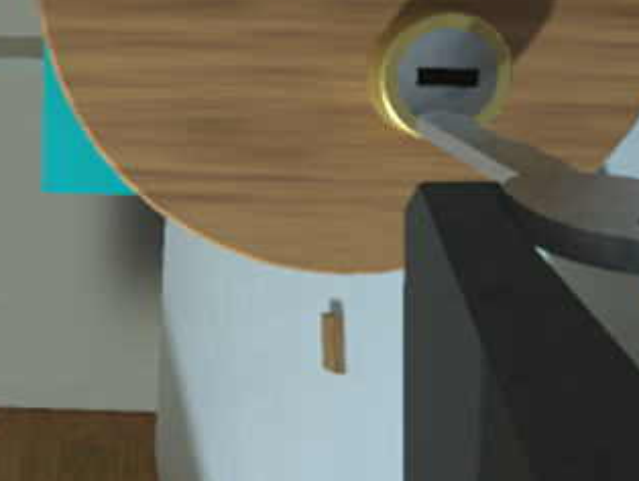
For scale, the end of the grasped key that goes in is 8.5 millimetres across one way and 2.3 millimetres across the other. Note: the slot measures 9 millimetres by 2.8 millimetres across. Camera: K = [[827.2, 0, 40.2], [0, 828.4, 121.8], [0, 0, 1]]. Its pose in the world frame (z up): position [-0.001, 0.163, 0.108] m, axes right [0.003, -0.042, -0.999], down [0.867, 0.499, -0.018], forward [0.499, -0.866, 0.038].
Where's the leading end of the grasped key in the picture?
[436, 118]

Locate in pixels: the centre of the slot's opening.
[447, 77]

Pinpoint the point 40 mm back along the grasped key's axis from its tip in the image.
[620, 220]

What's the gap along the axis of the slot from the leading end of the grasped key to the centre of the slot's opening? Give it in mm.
2.1 mm

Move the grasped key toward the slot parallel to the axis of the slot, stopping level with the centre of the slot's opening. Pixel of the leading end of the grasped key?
[430, 117]

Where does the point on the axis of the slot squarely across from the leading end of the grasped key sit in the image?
[454, 78]

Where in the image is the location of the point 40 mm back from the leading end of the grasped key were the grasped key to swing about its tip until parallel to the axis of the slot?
[614, 172]

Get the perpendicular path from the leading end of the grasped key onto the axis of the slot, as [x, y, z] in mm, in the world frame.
[-5.5, -2.2, -2.0]

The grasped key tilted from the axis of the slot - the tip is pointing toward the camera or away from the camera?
toward

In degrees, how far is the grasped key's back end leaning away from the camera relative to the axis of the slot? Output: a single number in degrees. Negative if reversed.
3

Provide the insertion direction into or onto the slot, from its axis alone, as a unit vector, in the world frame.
[0.38, -0.93, 0.00]

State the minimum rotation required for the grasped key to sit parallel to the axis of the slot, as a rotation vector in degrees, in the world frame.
[2, 1, 7]

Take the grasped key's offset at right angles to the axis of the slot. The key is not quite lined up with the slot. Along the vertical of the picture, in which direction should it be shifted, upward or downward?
Upward

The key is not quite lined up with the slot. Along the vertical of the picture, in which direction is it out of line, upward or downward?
Downward

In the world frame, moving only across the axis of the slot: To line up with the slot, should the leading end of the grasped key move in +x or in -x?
-x

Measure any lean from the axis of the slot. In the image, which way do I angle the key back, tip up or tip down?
Tip down

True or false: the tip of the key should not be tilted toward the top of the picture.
True

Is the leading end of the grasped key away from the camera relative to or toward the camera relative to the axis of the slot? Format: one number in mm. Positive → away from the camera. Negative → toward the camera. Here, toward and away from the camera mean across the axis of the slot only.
-0.7
